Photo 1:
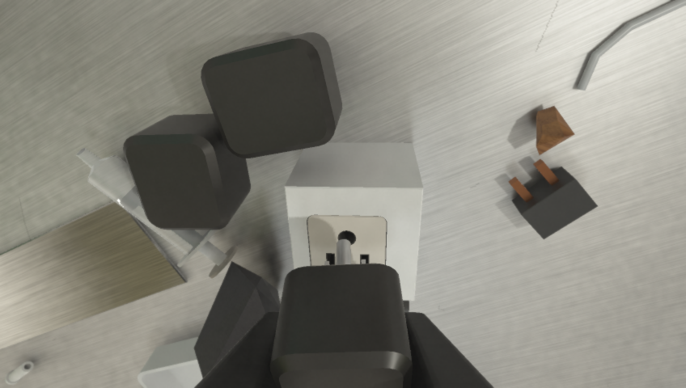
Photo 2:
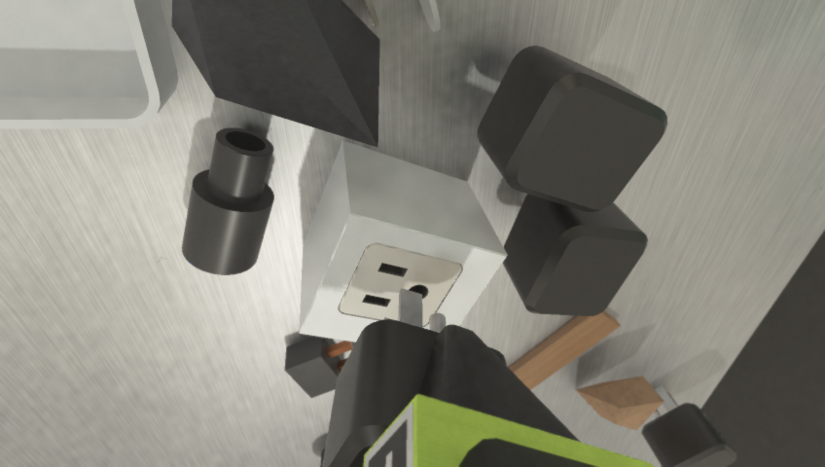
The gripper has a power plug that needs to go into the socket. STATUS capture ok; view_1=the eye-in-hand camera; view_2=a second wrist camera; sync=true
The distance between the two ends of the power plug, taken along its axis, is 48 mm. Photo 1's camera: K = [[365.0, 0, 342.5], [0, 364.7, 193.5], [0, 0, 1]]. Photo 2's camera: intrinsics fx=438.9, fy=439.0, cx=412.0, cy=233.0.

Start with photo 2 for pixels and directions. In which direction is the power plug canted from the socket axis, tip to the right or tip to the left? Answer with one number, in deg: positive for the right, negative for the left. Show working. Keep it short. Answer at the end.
Tip at [418, 311]
20 mm back along its center line: [419, 370]
If it were straight, that would be at [433, 369]
The difference has a component of 13.9 px to the left
At about 3.97 px/mm, that's 13.9 / 3.97 = 3.5 mm
Its back end leans asin(3.5 / 20) = 10° that way, so its tip points to the right
Answer: 10
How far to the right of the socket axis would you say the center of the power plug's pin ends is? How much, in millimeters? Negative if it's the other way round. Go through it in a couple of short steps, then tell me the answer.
Tip at [418, 311], socket at [400, 289]
Gap along the axis ≈ 8.4 mm
Pushed straight in, it lands at [413, 291]
Its miss has a component of 12.5 px to the right
Scale that way ≈ 3.32 px/mm
Offset = 12.5 / 3.32 = 3.8 mm
Answer: 3.8
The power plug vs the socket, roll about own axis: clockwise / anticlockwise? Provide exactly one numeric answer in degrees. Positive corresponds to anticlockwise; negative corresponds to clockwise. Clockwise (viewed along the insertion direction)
2
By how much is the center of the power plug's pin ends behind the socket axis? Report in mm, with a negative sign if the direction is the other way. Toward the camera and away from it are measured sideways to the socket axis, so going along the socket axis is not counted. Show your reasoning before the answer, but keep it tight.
Photo 2: tip at [418, 311], socket at [400, 289]
Photo 1: tip at [344, 255], socket at [347, 251]
Let g be the gap along the axis, d the offset away from photo 2's camera, and s the offset to the right in photo 2
s ≈ 3.8 mm
In photo 2 it looks 7.5 mm out along the axis: 0.7 g + 0.71 d - 0.01 s = 7.5
In photo 1 it looks 1.5 mm out along the axis: 0.6 g - 0.52 d - 0.61 s = 1.5
Solving: g = 8.4 mm, d = 2.3 mm
Answer: 2.3
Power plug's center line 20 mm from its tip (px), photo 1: [344, 304]
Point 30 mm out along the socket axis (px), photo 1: [339, 312]
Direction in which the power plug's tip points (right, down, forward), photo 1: [0.01, -0.60, 0.80]
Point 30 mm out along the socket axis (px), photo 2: [418, 373]
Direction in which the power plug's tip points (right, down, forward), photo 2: [0.01, -0.60, 0.80]
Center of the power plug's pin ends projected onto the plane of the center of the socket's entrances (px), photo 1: [346, 241]
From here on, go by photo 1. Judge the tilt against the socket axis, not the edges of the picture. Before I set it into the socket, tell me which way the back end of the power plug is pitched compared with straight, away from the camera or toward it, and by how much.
Away from the camera by 9°
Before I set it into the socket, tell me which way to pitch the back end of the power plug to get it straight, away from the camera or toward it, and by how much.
Toward the camera by 9°
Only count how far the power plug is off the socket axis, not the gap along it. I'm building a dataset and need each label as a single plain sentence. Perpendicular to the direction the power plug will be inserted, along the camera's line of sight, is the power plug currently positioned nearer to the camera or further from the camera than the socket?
It is positioned nearer to the camera.
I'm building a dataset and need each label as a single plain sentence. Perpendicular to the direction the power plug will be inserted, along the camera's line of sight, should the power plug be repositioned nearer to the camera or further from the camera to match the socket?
It should be repositioned further from the camera.
